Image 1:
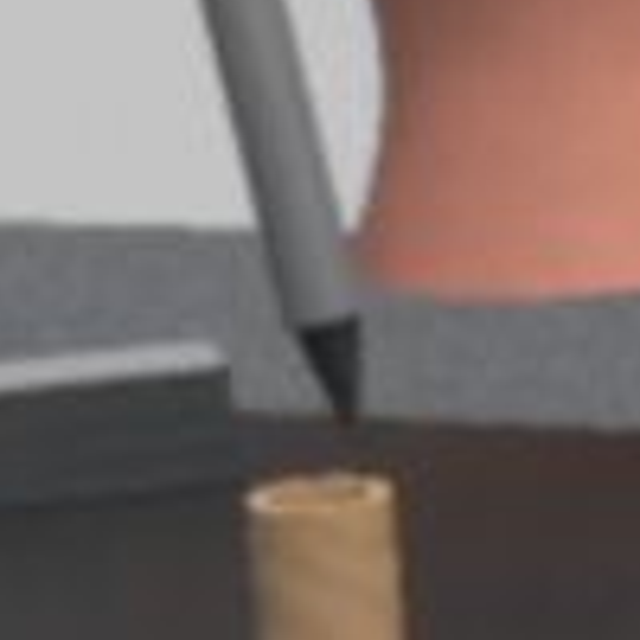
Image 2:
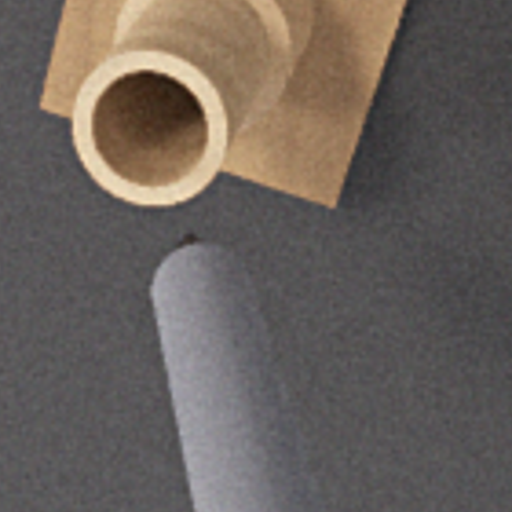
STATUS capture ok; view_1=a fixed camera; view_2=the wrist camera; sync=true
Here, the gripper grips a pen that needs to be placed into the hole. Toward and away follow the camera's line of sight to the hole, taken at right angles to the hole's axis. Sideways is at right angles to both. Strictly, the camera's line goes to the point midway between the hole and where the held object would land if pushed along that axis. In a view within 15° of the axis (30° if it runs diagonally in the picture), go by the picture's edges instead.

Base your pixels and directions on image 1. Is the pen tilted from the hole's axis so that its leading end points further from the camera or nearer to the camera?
nearer
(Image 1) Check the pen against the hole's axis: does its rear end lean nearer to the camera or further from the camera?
further
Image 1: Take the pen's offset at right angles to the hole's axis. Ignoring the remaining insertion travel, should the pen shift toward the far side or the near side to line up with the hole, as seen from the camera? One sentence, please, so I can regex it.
It should shift toward the near side.
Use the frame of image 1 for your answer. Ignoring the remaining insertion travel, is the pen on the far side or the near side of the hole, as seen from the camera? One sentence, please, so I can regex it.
It is on the far side.
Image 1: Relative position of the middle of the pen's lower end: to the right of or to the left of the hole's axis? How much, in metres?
right, 0.004 m
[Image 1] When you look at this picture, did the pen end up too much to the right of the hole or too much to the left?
right
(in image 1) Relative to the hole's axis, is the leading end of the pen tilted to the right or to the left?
right
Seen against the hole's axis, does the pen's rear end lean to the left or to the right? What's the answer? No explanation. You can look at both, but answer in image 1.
left
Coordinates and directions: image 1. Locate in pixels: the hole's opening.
[319, 495]
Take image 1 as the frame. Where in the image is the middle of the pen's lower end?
[358, 447]
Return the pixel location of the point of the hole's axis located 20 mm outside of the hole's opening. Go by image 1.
[303, 292]
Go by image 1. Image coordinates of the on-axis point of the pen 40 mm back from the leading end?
[256, 54]
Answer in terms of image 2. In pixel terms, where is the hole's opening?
[149, 129]
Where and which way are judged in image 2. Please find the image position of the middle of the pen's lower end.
[187, 236]
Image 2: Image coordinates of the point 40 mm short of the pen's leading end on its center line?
[239, 436]
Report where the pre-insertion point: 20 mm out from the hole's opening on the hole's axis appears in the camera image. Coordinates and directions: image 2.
[98, 205]
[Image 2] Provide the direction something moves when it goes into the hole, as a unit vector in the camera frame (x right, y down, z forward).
[0.19, -0.49, 0.85]
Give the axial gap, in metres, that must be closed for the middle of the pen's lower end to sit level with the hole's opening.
0.003 m
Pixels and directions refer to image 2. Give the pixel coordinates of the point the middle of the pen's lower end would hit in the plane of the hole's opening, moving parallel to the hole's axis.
[192, 226]
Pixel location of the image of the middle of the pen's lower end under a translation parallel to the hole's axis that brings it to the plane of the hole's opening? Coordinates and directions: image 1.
[360, 472]
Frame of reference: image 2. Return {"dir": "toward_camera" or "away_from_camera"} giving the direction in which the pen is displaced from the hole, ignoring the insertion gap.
{"dir": "away_from_camera"}
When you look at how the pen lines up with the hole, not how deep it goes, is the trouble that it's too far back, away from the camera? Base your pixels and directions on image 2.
Yes
